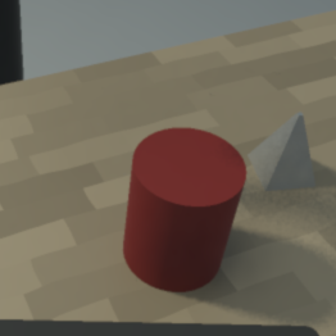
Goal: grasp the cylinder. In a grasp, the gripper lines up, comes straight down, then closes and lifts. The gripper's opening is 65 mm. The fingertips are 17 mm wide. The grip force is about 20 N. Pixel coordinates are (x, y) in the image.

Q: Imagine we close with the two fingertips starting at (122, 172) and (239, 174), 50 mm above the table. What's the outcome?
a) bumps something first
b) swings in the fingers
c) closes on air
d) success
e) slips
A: d
